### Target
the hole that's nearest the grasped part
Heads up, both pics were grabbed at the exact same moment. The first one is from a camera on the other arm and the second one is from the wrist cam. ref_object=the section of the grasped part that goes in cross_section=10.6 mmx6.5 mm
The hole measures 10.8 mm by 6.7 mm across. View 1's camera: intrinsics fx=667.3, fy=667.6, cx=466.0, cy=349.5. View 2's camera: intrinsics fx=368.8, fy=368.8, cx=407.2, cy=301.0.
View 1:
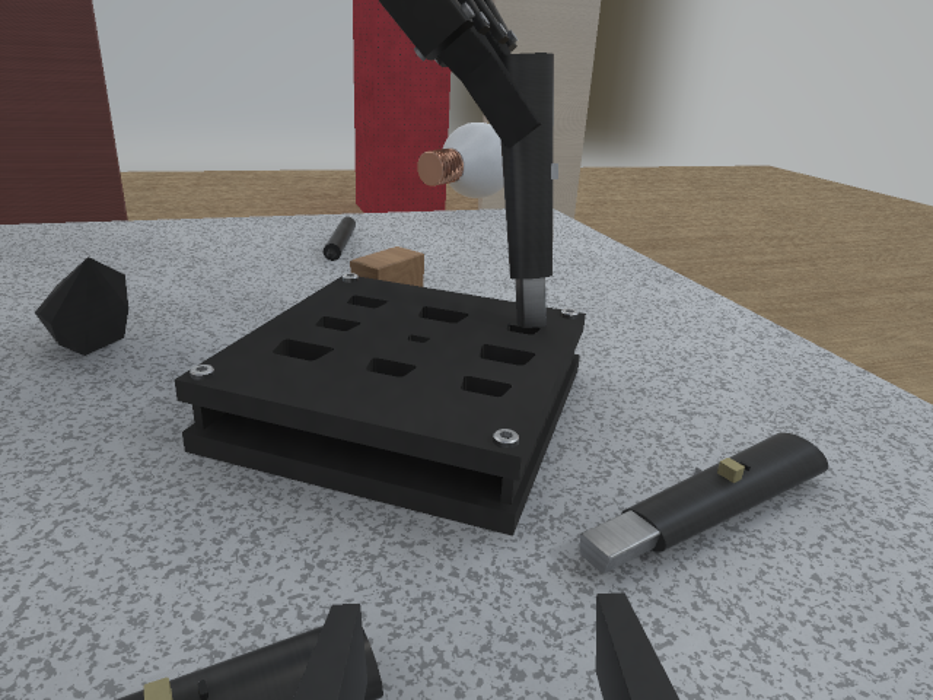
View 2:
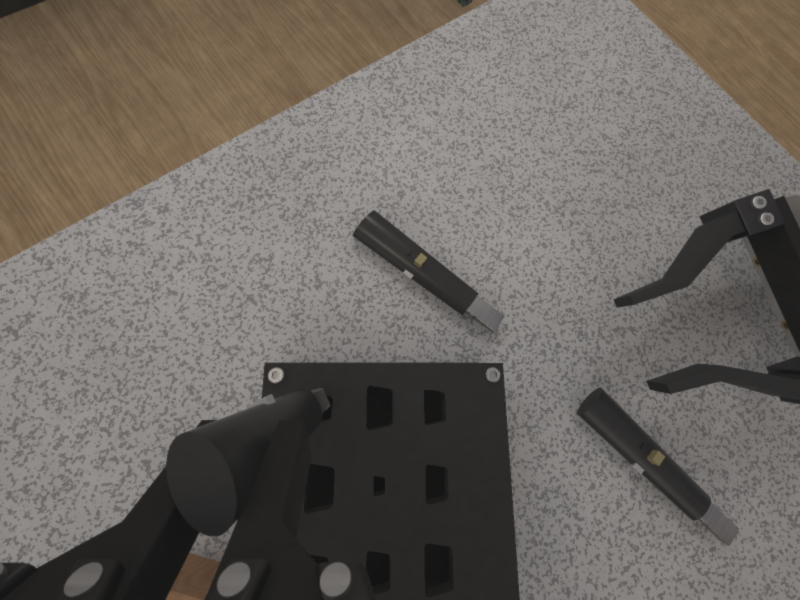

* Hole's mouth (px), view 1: (522, 328)
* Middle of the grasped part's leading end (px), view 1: (532, 325)
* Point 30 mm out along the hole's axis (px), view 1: (530, 248)
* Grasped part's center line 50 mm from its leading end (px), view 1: (528, 182)
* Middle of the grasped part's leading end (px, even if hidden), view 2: (319, 399)
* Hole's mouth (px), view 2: (323, 408)
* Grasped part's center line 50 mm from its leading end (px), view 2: (278, 429)
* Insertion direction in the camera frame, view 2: [-0.11, 0.25, 0.96]
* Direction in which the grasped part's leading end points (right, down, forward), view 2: [0.00, 0.10, 1.00]
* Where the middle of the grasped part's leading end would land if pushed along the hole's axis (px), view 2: (320, 399)
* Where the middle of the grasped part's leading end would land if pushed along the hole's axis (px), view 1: (532, 329)

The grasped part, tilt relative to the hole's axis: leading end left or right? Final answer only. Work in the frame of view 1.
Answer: Right

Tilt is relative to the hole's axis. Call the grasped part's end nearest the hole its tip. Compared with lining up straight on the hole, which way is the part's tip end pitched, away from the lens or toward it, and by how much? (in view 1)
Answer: Toward the lens, 8°

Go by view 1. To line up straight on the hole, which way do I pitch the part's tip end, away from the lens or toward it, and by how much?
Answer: Away from the lens, 8°

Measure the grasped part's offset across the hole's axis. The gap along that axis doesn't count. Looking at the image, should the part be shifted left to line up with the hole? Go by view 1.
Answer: Yes

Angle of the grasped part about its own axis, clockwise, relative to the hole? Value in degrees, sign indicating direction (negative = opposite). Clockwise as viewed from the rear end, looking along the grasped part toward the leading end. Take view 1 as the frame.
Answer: -26

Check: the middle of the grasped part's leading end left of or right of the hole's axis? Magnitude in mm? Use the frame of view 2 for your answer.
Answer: Left, 1.4 mm
